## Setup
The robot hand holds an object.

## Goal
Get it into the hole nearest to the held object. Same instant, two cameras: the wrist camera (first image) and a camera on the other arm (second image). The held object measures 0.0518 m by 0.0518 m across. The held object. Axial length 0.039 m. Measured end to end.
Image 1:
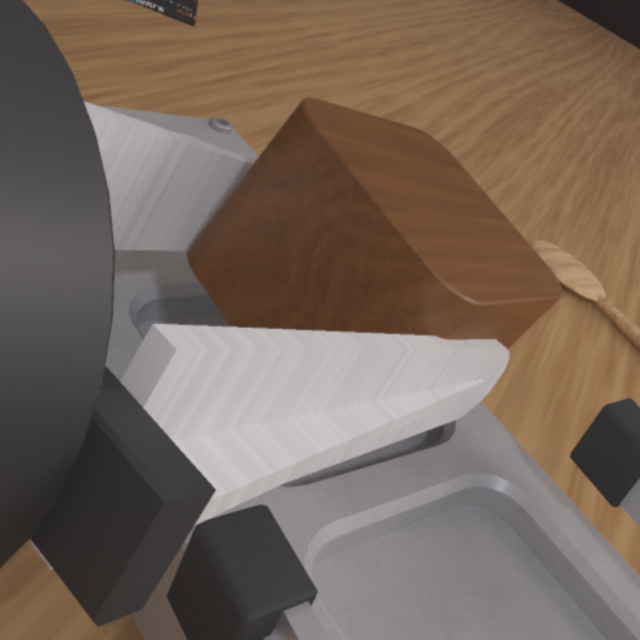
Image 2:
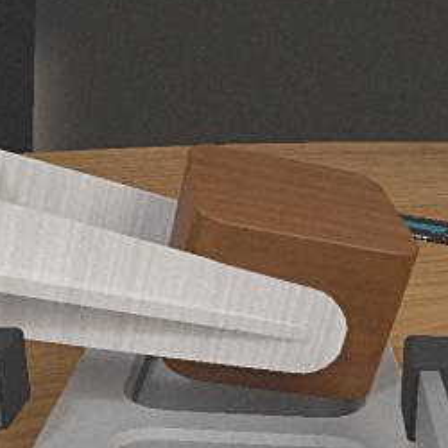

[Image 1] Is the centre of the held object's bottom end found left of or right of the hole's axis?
right

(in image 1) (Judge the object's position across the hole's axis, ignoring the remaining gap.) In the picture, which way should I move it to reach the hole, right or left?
left

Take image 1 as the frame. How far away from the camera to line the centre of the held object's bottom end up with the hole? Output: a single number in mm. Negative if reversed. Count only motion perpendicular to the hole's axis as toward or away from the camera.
-2.2

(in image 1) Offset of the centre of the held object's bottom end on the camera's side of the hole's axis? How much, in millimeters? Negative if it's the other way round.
-2.2

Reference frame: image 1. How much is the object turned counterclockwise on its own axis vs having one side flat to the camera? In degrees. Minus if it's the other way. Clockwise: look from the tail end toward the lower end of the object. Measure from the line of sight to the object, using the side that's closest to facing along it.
-24

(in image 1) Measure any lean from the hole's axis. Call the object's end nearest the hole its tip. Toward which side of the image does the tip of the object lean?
Left

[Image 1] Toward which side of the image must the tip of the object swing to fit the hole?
Right

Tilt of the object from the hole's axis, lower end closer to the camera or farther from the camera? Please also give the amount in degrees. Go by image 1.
closer, 2 degrees

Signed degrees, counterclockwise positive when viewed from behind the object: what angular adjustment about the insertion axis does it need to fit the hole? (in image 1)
-9

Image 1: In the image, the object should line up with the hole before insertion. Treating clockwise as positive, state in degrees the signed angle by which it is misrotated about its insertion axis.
-9°

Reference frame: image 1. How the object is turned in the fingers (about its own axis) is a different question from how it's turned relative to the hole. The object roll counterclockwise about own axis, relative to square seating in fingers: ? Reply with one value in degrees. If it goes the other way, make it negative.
1
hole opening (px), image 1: [302, 365]
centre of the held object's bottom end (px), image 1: [328, 333]
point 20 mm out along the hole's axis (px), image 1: [336, 292]
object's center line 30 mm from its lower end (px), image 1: [415, 235]
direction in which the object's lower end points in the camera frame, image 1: [-0.66, 0.67, 0.33]
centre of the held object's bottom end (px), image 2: [260, 334]
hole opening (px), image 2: [247, 365]
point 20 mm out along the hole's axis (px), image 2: [250, 291]
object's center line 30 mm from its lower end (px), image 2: [288, 228]
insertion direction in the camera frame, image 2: [-0.06, 0.94, 0.32]
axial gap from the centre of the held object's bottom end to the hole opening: 8.8 mm
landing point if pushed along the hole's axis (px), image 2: [258, 366]
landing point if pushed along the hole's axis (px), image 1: [313, 363]
